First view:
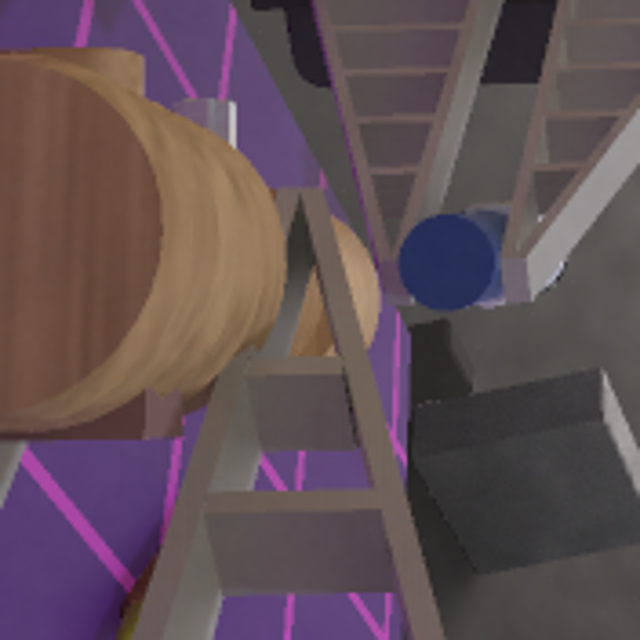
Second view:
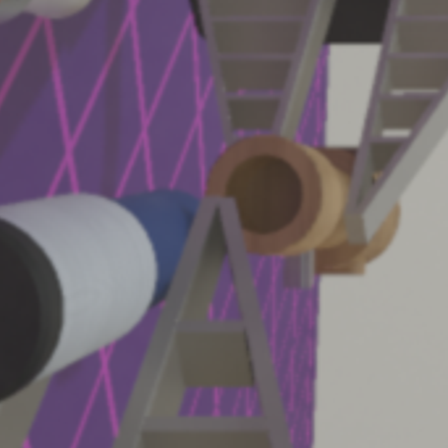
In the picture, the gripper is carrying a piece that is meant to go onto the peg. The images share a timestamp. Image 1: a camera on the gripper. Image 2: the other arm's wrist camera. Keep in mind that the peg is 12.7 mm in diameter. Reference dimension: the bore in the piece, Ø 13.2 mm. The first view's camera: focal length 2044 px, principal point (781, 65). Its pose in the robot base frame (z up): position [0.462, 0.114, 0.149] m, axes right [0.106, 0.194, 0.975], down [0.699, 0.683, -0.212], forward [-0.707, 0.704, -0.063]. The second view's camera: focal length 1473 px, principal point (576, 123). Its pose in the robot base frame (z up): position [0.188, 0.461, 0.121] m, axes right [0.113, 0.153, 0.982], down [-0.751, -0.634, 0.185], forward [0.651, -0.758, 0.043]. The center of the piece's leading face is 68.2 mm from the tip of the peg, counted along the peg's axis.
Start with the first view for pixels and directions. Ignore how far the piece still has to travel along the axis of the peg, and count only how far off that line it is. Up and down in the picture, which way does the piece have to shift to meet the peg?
Up
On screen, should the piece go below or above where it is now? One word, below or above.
above
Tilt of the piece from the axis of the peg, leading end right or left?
left
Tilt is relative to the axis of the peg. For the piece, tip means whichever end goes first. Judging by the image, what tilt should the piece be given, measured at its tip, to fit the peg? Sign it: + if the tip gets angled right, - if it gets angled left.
1.8°
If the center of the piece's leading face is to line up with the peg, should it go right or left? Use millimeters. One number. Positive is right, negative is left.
3
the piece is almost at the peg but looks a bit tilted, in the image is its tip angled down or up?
its tip is angled down.
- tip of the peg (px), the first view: (446, 262)
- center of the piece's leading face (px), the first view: (277, 304)
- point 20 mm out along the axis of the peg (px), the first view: (413, 269)
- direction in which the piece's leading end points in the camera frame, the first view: [0.00, 0.17, 0.98]
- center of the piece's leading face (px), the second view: (263, 194)
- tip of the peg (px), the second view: (166, 241)
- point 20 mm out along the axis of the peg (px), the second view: (208, 227)
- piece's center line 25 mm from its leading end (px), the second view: (297, 201)
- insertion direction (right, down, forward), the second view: [0.00, 0.01, -1.00]
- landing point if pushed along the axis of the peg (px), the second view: (142, 230)
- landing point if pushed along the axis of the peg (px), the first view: (424, 273)
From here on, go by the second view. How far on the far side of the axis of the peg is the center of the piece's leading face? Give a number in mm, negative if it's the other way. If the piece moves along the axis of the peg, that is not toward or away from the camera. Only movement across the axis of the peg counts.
2
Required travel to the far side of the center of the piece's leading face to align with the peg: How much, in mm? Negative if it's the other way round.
-2
